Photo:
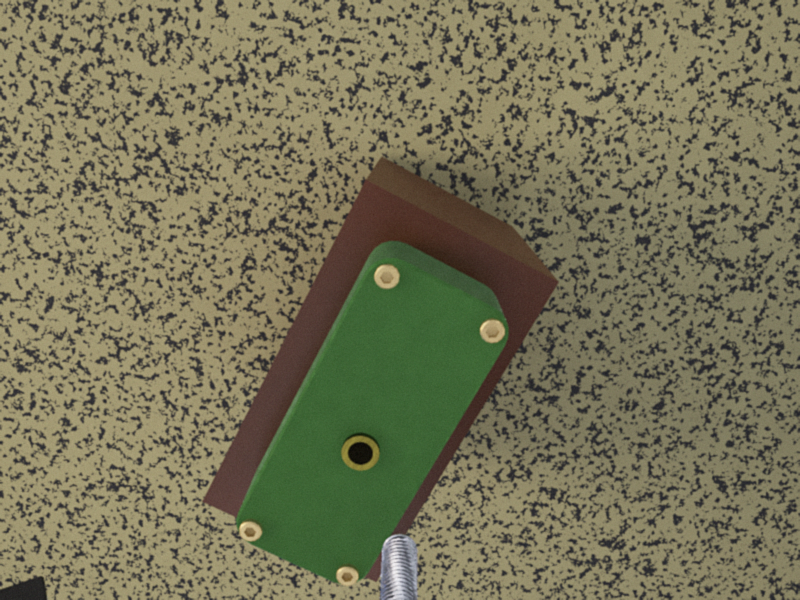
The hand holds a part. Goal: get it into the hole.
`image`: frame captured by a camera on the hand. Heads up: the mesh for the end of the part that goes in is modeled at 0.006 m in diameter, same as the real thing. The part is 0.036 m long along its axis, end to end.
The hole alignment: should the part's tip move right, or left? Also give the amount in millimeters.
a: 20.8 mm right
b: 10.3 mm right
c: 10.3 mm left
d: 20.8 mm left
c

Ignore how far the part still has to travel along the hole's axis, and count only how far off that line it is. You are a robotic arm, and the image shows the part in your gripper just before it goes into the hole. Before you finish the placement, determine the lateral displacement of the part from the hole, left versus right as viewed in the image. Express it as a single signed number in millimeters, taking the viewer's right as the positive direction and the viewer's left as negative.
+10.3 mm

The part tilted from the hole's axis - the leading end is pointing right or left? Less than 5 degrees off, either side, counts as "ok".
ok

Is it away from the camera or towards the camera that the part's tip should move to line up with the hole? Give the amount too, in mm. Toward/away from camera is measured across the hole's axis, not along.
20.5 mm away

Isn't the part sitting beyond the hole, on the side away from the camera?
No

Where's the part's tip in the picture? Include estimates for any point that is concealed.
(400, 548)

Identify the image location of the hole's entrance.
(360, 453)

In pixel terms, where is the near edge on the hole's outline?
(361, 441)

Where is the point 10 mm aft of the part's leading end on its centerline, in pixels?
(398, 586)

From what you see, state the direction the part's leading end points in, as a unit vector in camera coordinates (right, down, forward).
[0.02, -0.26, 0.96]

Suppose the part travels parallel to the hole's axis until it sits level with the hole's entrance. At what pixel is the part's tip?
(405, 388)
